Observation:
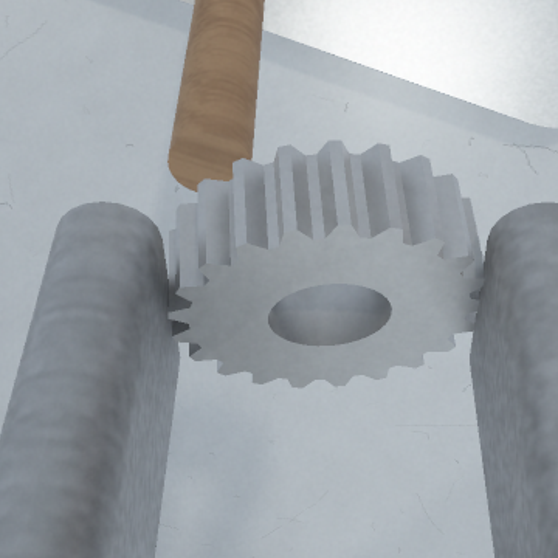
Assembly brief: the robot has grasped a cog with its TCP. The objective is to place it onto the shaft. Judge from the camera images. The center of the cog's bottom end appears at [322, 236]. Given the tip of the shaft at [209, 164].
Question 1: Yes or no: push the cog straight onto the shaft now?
No. Swing the cog's rear end 6 degrees to the left and 10 degrees toward the viewer, pivoting on its leading end. Shift the cog 10.7 mm to the left and 5.6 mm away from the viewer. Then slide it straight on.
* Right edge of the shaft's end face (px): [251, 166]
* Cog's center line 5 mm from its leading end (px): [327, 286]
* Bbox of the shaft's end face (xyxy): [167, 131, 251, 194]
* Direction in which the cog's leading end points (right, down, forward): [-0.08, -0.79, 0.61]
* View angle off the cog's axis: 56 degrees
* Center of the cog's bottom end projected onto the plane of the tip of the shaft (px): [322, 127]
